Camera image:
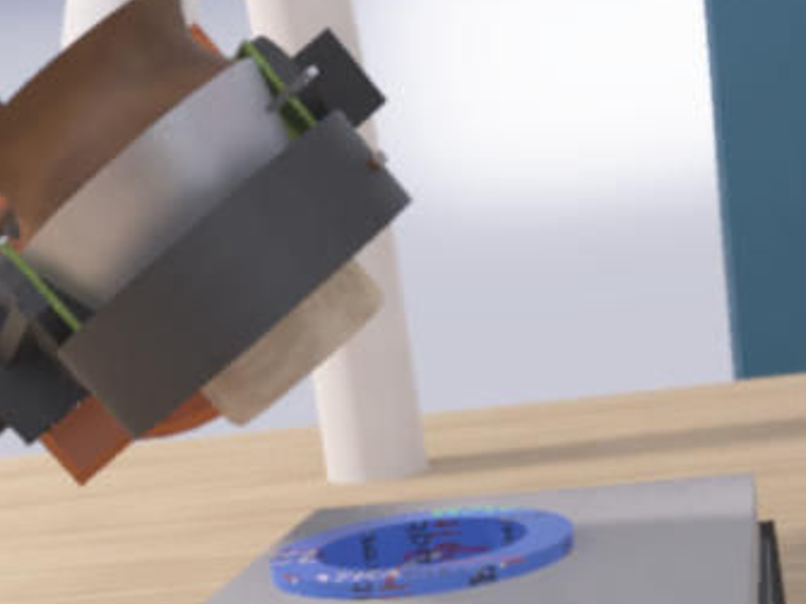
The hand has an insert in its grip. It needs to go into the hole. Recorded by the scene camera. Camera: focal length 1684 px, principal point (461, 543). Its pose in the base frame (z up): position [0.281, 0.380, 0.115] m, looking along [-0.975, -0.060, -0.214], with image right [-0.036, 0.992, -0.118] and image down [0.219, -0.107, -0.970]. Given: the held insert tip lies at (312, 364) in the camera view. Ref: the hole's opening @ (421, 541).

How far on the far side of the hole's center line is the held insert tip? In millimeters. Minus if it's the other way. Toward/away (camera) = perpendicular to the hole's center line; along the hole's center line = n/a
11.8
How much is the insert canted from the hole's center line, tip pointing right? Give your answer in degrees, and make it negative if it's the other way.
33
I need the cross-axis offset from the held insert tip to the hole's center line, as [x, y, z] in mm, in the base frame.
[10.4, 12.9, 0.0]
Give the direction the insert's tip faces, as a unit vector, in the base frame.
[-0.05, 0.55, -0.84]
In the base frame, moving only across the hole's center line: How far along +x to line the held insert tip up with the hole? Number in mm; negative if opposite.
10.4
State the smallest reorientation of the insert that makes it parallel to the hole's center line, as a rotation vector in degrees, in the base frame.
[-33, -3, 0]
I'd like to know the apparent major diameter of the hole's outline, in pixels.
214 px
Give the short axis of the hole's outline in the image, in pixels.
45 px
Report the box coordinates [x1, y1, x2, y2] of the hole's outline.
[315, 517, 527, 569]
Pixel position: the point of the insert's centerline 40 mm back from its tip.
(115, 137)
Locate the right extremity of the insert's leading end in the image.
(384, 302)
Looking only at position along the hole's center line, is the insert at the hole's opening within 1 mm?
No
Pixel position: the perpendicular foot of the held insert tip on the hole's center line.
(398, 362)
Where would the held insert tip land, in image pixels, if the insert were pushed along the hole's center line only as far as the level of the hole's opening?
(335, 535)
